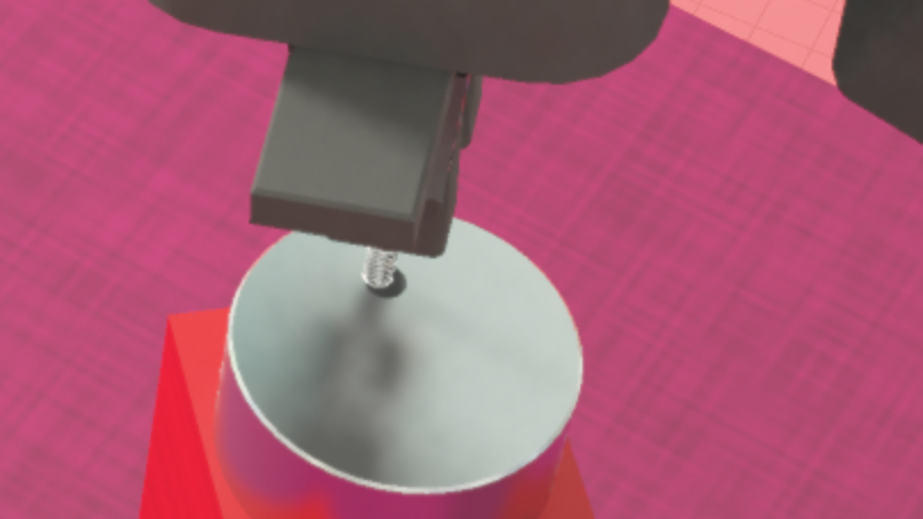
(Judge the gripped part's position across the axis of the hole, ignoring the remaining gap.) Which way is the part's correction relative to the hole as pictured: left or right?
Right
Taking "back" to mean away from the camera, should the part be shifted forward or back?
back
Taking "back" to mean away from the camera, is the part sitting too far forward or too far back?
too far forward
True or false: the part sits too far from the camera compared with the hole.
False
